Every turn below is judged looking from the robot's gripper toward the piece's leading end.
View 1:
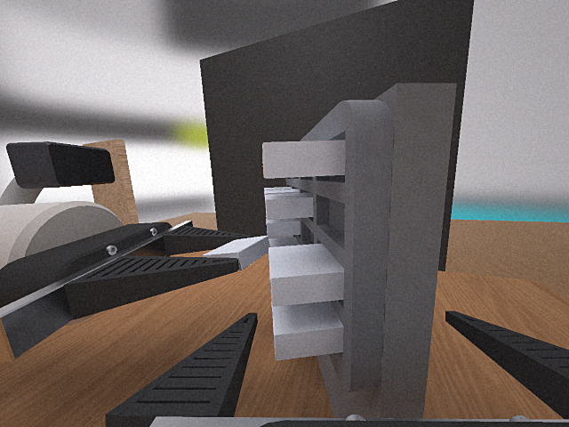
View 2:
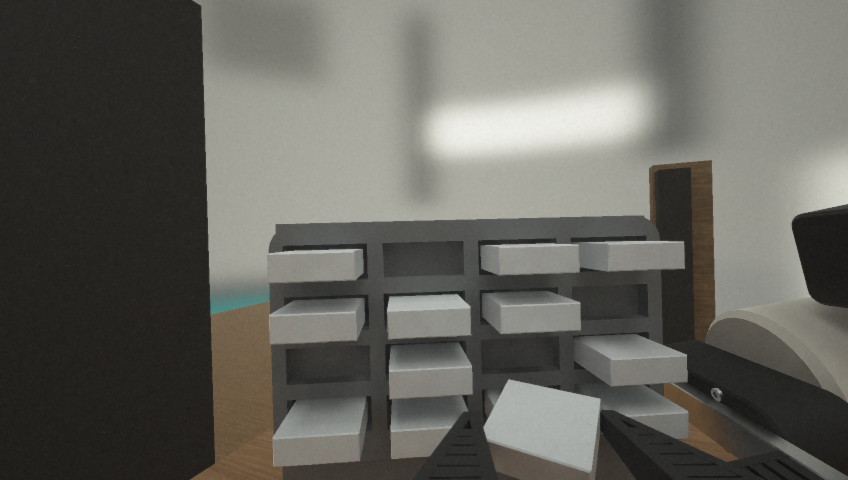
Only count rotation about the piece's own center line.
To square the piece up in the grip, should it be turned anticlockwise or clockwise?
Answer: Clockwise
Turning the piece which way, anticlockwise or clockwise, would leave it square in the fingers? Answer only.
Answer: Clockwise
